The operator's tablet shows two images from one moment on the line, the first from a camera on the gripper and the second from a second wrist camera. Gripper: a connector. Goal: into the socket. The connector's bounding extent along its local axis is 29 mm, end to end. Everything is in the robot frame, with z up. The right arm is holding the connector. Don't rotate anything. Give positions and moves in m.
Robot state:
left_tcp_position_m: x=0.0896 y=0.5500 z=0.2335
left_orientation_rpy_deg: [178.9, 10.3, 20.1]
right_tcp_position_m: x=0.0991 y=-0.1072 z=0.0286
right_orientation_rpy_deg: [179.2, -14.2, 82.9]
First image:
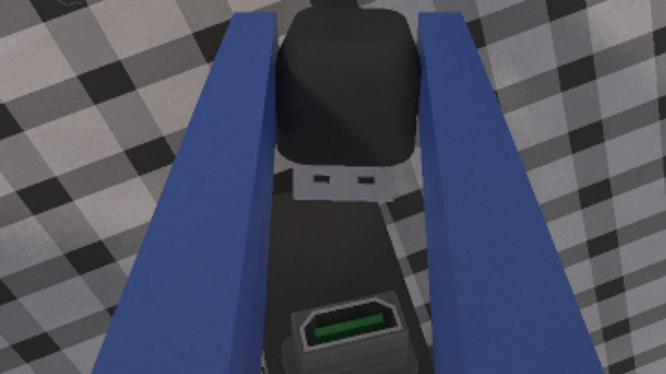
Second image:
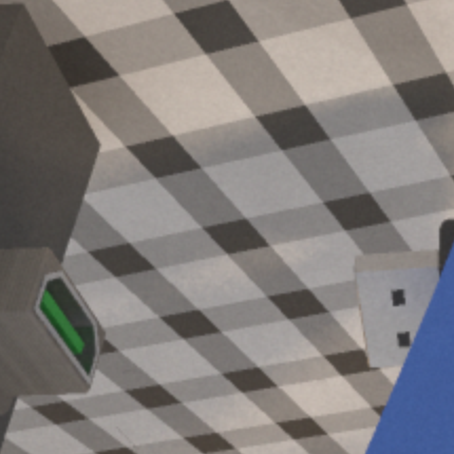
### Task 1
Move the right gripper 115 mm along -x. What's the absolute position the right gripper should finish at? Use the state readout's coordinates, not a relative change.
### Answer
x=-0.0159 y=-0.1072 z=0.0286
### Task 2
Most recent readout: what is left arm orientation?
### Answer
[178.9, 10.3, 20.1]
